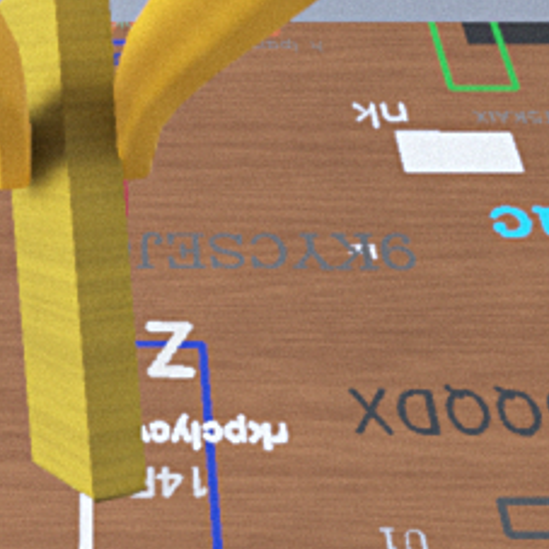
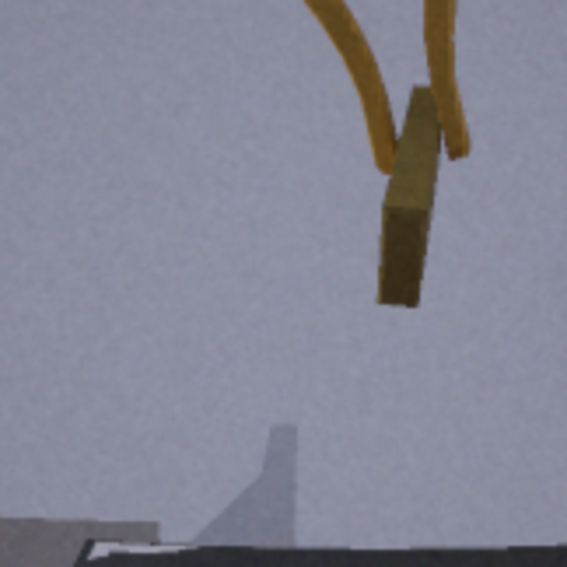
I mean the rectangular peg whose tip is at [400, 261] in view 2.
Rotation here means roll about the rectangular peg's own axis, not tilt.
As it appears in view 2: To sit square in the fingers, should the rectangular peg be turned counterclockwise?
Yes
